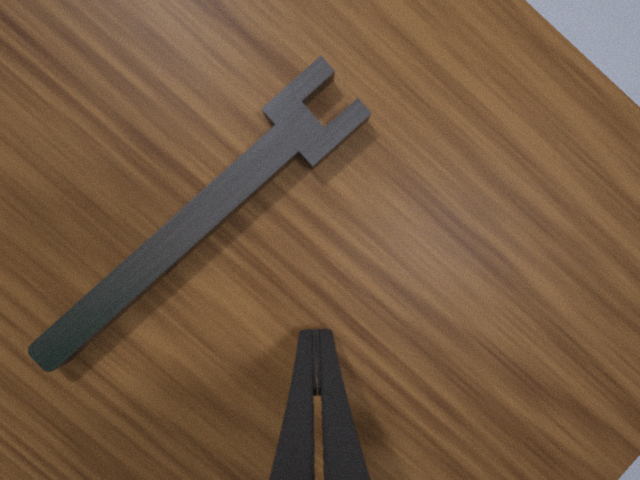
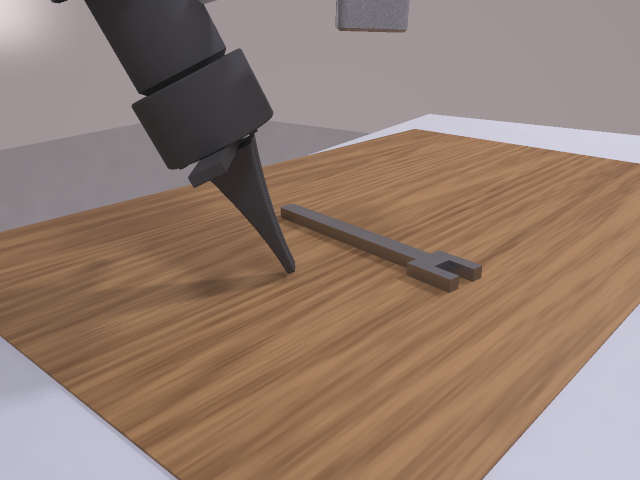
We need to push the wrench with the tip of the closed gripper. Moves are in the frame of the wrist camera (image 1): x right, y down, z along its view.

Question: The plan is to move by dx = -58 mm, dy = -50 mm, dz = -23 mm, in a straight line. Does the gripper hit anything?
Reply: No.

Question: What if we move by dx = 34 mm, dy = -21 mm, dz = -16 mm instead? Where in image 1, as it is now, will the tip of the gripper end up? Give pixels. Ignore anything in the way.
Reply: (410, 286)

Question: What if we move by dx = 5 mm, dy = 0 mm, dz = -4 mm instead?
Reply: (329, 335)
